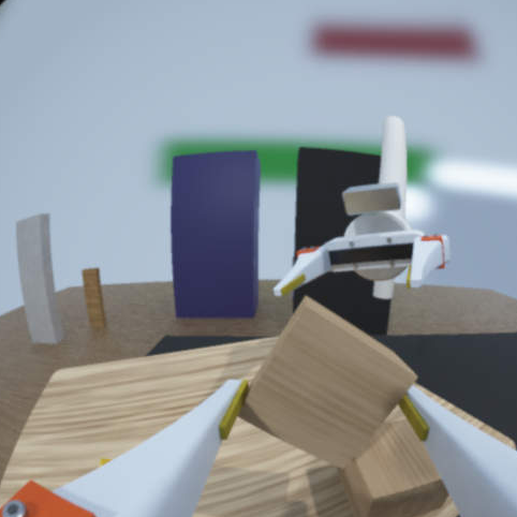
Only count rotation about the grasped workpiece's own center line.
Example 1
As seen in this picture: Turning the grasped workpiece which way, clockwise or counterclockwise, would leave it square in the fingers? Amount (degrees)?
31° counterclockwise
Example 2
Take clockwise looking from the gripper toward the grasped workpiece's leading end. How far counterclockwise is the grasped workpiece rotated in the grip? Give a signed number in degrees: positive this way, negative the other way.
-31
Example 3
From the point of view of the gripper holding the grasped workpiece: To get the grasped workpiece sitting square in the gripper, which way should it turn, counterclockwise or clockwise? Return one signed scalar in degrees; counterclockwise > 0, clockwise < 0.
31
